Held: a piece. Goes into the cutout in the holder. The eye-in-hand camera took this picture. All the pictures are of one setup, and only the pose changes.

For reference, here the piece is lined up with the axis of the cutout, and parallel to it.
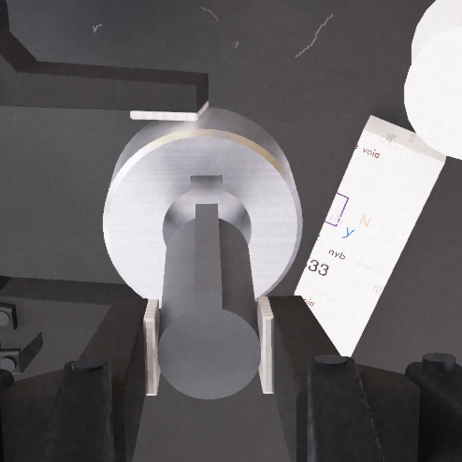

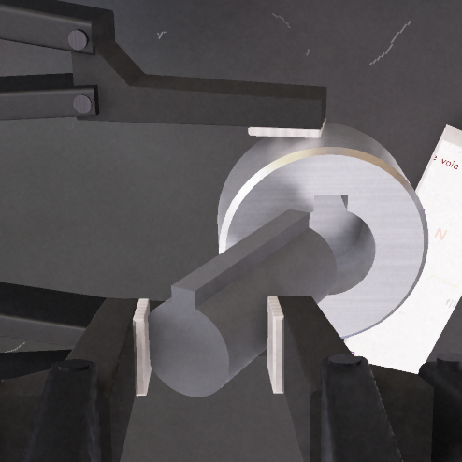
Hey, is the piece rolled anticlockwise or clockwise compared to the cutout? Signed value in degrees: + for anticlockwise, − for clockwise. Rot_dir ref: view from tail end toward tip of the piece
0.0

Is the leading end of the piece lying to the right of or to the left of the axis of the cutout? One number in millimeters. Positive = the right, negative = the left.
-7.7

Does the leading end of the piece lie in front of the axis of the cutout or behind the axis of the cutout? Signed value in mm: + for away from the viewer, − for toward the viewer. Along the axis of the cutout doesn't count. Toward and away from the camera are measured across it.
-3.3
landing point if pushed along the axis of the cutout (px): (294, 249)
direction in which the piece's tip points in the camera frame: [0.52, -0.38, 0.77]
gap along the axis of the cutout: 9.1 mm

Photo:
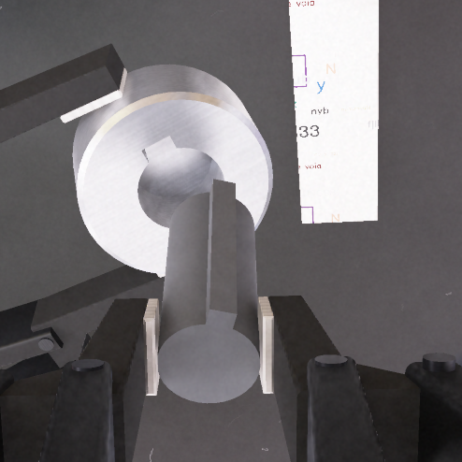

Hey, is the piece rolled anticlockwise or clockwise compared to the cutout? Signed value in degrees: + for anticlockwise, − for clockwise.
-37.6

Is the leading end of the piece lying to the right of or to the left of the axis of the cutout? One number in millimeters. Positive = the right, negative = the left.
3.6

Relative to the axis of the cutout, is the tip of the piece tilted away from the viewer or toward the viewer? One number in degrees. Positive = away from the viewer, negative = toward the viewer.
-1.6

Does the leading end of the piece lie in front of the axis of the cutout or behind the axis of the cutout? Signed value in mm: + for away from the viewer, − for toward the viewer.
-0.1
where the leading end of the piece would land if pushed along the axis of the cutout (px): (194, 184)
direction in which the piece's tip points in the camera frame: [0.02, -0.61, 0.80]
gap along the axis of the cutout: 25.4 mm
